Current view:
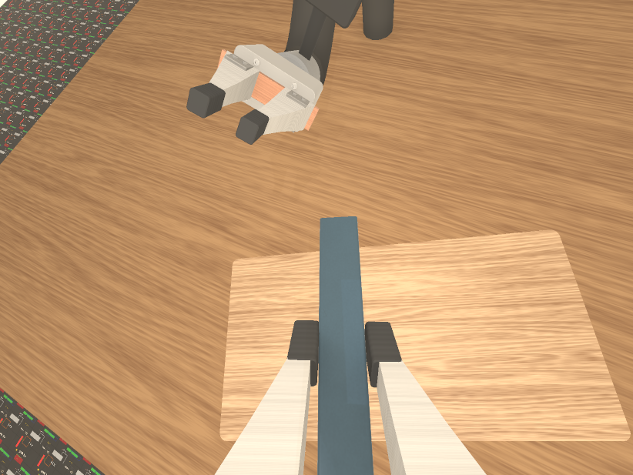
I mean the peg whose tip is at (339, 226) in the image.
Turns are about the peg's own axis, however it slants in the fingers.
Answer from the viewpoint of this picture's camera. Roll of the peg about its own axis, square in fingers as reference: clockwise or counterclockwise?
Counterclockwise
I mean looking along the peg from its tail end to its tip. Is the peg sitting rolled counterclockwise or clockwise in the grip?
Counterclockwise
